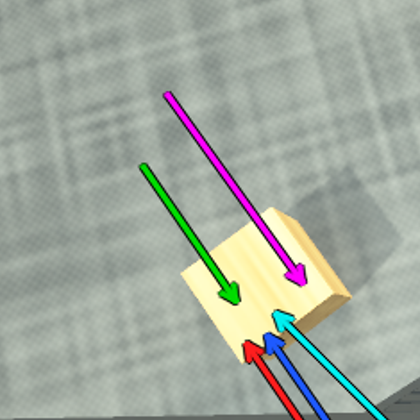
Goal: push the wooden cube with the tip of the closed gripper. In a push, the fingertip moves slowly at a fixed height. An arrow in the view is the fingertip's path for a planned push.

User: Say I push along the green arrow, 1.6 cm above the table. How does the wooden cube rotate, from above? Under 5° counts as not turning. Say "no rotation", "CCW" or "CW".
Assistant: CCW
